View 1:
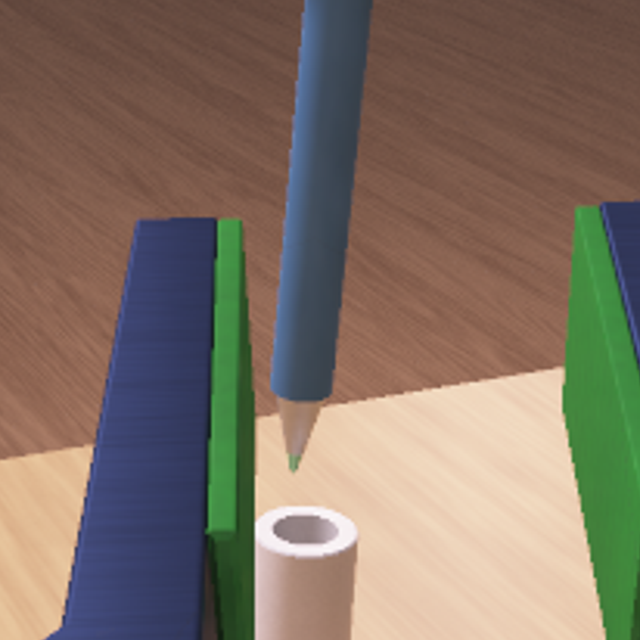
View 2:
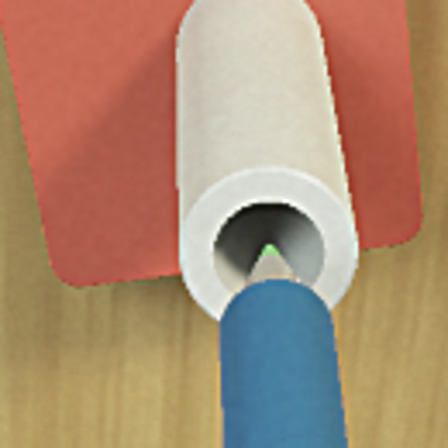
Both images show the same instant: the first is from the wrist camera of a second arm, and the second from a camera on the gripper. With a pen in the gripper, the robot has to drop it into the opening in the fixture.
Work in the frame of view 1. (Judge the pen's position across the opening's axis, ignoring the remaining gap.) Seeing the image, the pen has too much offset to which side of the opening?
The left
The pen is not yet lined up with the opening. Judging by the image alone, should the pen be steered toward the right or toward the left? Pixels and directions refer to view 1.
Toward the right
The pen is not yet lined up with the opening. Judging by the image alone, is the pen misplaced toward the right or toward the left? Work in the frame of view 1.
Toward the left
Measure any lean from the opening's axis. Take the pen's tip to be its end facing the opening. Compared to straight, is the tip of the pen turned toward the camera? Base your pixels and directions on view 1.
No
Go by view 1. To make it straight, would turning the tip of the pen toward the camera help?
Yes
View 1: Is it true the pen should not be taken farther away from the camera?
Yes
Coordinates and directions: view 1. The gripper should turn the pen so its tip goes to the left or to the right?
So the tip goes to the right.
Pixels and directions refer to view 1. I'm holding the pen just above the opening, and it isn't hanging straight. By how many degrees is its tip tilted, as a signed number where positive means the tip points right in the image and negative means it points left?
-2°
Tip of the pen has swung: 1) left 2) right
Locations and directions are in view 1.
1
